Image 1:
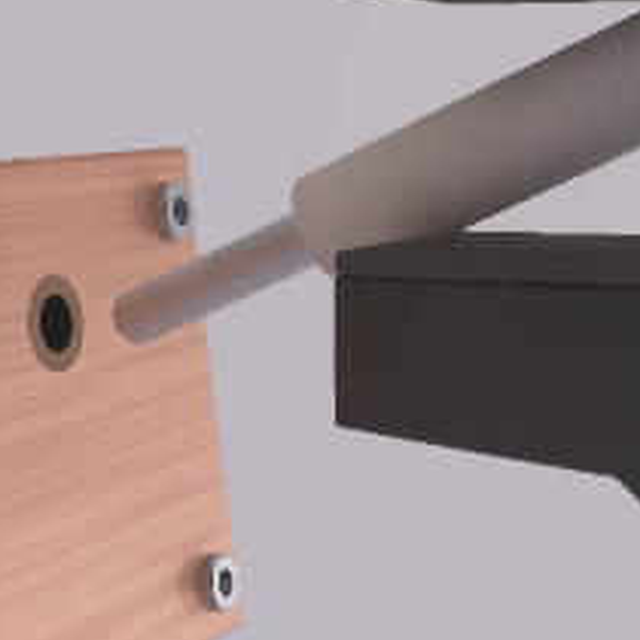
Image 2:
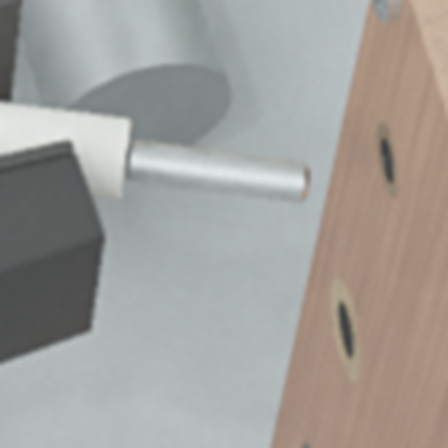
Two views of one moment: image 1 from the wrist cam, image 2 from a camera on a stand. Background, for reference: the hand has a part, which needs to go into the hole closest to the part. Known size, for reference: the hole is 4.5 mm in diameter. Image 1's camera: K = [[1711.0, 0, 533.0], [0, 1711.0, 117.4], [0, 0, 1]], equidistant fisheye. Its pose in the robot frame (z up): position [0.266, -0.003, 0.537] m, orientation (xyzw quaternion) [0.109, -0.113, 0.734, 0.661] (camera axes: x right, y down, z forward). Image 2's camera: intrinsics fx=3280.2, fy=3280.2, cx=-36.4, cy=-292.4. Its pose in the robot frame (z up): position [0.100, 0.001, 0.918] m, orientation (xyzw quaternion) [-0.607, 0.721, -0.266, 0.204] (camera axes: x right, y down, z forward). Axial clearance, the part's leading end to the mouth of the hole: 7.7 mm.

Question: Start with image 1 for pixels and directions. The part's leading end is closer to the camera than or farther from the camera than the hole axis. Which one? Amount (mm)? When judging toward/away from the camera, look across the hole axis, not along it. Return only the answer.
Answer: 2 mm closer

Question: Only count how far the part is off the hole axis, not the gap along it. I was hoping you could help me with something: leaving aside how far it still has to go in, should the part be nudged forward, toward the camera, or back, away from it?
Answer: back

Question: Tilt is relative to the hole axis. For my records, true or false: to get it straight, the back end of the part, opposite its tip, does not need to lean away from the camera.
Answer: False

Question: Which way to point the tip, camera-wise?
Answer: Toward the camera.

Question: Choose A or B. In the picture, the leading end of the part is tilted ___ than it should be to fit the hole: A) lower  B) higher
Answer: A

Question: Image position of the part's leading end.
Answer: [125, 323]

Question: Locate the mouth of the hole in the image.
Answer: [56, 323]

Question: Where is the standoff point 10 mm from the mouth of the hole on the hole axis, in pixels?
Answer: [167, 317]

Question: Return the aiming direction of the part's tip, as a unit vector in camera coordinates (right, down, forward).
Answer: [-0.86, 0.41, 0.30]

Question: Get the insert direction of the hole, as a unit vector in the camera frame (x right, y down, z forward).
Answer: [-0.95, 0.10, 0.31]

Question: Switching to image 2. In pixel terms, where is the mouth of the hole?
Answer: [387, 160]

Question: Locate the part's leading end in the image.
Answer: [308, 183]

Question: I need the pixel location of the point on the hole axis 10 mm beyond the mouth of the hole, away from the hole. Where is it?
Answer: [287, 174]

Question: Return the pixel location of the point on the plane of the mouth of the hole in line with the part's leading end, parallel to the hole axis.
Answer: [385, 172]

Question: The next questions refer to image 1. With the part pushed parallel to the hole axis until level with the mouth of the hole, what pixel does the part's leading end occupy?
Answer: [40, 327]

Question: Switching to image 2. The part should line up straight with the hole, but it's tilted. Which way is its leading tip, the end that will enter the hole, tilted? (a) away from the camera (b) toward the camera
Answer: b

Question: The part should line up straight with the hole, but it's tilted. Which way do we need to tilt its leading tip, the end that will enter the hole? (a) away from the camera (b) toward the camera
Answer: a
